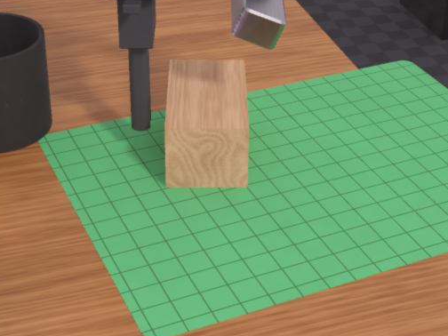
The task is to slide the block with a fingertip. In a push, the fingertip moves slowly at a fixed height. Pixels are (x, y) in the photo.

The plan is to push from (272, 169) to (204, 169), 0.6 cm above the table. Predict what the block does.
It slides, and turns clockwise by about 30° (seen from above).
